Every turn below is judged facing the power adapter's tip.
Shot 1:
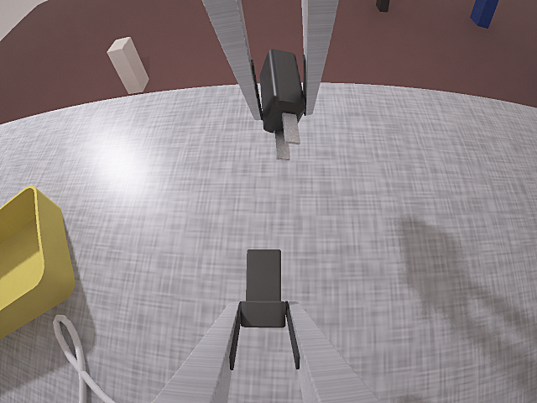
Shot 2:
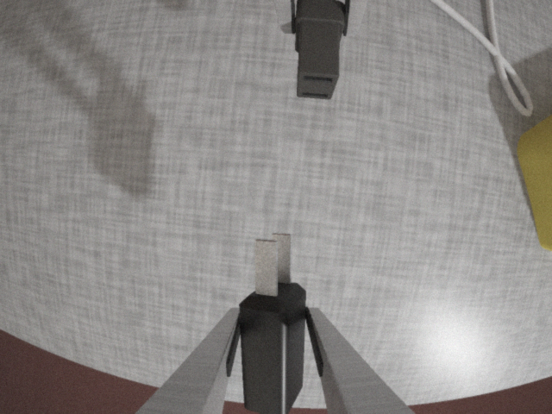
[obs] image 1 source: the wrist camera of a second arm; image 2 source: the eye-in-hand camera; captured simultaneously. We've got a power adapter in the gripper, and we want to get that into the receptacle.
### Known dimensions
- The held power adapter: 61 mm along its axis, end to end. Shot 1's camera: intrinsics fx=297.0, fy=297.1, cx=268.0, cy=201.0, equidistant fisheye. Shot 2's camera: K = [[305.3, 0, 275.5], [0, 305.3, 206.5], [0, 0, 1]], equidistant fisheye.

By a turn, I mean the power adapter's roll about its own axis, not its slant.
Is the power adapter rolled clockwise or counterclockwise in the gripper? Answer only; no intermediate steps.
clockwise
